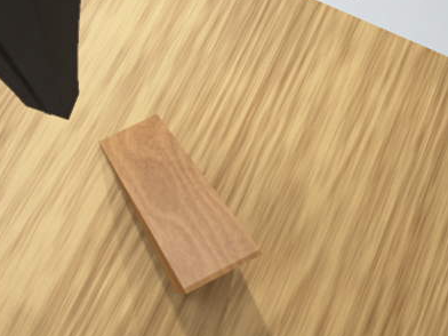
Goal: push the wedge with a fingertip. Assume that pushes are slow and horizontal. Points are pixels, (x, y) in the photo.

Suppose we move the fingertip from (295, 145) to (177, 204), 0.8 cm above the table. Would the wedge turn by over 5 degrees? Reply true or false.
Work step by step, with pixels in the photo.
In the photo, it goes mostly left.
The center of mass is at (180, 217).
The push's line passes above the center of mass.
Pushing left, above the center of mass, turns it counterclockwise.
Answer: true
